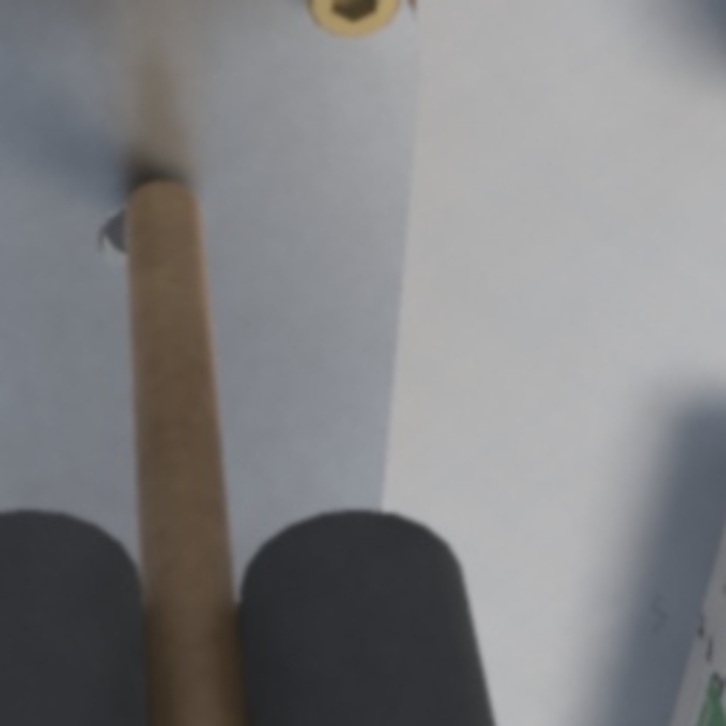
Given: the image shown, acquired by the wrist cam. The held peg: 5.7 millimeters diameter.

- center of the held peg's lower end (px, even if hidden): (162, 205)
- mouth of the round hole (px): (144, 239)
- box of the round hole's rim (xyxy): [104, 207, 185, 271]
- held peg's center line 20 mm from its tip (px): (174, 391)
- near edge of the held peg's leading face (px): (161, 183)
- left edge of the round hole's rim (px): (103, 242)
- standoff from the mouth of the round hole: 0.2 mm
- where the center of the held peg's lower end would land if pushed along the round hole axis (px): (162, 203)
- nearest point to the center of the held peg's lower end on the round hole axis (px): (145, 241)
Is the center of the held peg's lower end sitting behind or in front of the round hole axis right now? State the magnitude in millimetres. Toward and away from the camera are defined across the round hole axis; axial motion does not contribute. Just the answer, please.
3.3 mm in front
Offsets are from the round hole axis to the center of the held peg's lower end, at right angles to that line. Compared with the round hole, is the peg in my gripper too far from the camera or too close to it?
It's too close to the camera.
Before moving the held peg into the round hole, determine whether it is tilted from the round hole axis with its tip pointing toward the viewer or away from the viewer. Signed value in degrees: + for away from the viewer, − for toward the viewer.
+1
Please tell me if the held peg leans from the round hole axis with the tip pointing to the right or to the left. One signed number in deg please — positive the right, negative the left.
0
